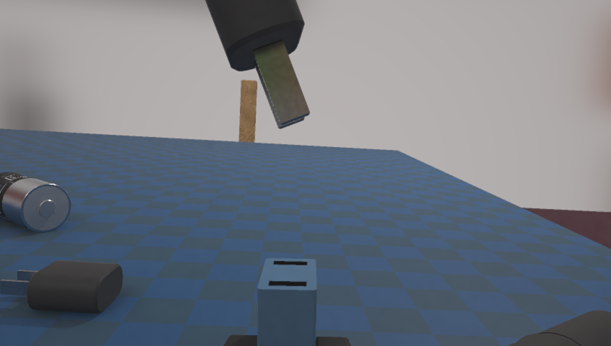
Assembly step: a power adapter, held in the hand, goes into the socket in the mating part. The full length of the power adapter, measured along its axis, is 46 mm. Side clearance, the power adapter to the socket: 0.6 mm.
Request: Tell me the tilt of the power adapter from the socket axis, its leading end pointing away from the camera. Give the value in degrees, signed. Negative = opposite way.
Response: -5
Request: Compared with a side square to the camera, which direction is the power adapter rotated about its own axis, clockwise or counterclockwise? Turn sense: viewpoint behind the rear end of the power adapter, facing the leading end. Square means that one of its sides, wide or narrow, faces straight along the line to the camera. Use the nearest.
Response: counterclockwise
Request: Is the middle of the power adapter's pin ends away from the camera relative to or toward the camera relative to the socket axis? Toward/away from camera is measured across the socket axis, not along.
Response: away
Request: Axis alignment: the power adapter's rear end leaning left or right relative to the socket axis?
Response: left
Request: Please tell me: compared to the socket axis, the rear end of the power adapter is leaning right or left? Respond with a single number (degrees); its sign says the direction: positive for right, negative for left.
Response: -22
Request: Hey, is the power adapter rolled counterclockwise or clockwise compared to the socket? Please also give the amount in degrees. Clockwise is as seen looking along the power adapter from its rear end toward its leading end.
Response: 7 degrees counterclockwise
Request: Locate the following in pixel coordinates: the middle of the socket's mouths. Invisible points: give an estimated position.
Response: (289,272)
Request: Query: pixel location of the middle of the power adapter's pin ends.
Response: (293,122)
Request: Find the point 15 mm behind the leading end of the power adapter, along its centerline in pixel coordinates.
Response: (268,55)
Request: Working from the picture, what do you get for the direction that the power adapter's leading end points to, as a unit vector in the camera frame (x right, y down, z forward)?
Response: [0.35, 0.93, 0.05]
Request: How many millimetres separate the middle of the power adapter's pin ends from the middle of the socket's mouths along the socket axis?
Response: 30.8 mm
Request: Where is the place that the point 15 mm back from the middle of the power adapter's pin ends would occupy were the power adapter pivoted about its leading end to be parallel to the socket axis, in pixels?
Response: (294,50)
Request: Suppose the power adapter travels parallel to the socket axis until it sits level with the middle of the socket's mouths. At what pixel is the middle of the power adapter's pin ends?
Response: (291,262)
